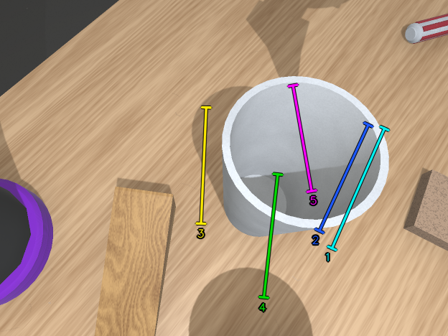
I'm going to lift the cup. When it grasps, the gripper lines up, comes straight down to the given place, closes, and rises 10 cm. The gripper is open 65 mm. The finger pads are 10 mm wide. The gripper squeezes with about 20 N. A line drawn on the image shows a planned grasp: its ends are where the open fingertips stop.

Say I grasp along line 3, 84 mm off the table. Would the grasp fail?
Yes.
